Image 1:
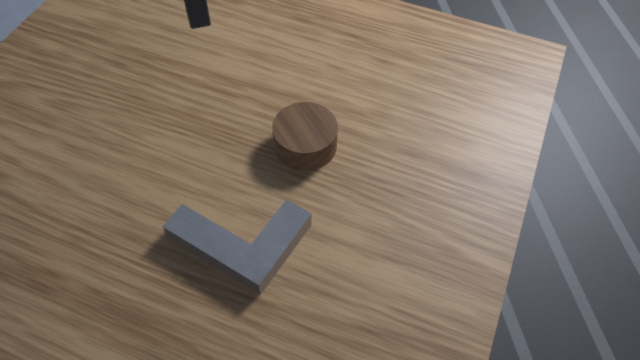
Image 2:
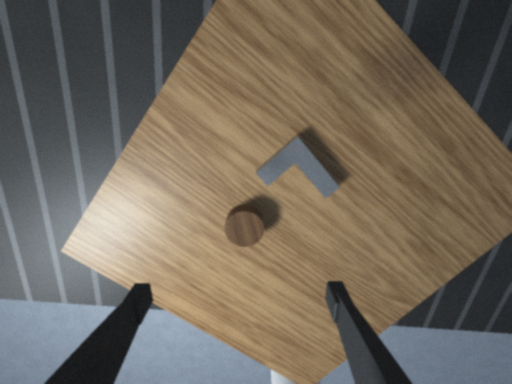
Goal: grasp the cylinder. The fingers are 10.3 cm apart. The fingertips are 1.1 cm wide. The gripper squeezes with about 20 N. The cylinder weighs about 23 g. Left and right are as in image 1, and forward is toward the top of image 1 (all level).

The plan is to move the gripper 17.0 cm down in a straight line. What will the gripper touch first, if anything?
The table
